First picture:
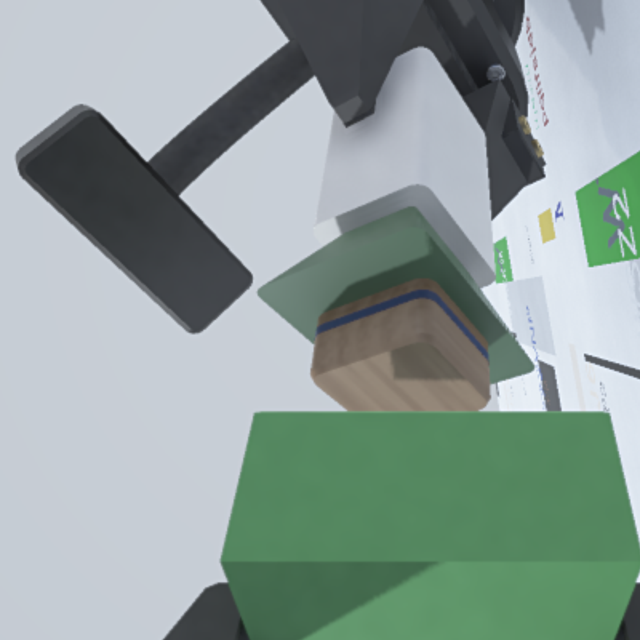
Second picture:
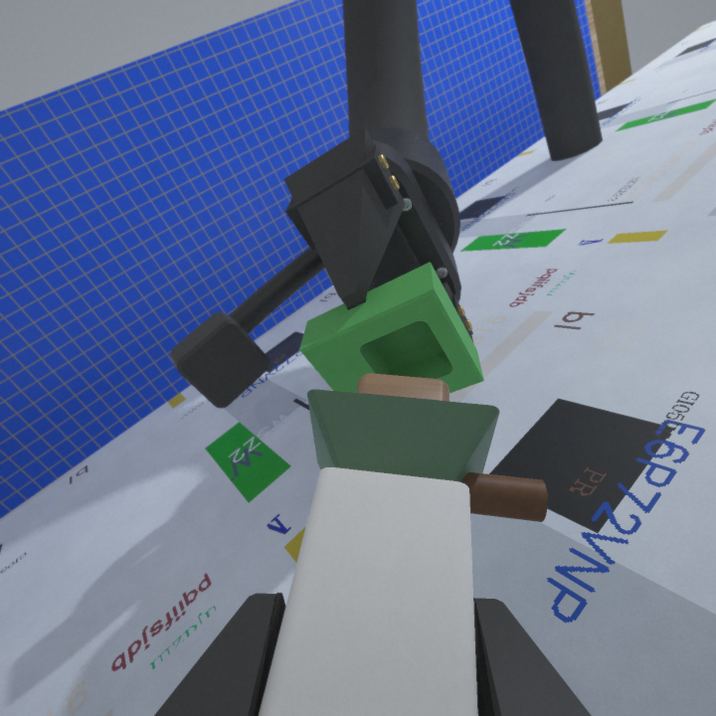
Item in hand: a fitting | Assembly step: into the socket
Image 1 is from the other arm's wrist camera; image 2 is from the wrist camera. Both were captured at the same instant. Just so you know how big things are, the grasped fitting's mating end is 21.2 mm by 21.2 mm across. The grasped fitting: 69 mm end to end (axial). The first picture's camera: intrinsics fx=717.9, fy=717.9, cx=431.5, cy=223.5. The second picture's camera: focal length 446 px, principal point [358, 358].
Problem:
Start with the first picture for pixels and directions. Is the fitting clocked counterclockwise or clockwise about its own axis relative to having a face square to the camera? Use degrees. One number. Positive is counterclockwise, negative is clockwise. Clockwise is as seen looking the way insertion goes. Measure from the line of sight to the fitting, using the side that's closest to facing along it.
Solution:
-32
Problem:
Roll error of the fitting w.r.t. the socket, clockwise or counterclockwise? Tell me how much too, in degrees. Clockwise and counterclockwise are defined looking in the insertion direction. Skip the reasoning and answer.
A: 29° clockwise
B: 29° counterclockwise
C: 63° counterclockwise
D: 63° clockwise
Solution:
A
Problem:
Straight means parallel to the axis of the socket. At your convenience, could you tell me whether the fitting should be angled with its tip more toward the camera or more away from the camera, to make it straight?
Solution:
Toward
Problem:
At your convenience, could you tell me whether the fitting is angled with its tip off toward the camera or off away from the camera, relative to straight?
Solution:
Away
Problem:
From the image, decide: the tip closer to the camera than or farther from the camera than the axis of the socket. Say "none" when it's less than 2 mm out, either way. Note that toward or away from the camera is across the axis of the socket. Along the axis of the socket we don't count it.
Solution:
none
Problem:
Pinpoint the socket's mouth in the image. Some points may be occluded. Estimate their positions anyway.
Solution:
[426, 535]
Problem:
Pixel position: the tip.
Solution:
[402, 392]
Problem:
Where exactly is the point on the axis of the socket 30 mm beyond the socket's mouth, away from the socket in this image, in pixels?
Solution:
[427, 351]
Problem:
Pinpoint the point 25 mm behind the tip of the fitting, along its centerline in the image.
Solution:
[407, 267]
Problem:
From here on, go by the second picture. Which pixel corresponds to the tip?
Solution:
[402, 405]
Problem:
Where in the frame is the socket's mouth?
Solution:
[406, 359]
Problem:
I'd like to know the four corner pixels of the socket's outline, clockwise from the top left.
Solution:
[356, 347], [424, 318], [455, 371], [391, 395]
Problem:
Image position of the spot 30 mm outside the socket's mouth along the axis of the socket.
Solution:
[409, 438]
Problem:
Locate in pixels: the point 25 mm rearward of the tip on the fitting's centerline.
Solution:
[393, 494]
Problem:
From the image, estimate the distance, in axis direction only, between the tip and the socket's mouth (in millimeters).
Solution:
22
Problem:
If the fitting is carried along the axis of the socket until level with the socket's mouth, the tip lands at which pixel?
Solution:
[401, 350]
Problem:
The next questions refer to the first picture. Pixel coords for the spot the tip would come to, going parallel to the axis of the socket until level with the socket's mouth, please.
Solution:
[396, 536]
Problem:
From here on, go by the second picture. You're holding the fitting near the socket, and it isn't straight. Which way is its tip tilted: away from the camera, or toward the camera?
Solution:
toward
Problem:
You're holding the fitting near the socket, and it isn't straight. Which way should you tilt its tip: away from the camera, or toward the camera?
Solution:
away
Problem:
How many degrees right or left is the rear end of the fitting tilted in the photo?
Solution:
5° left.
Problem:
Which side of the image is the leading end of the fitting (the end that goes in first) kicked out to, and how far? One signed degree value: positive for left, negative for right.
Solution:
-5°
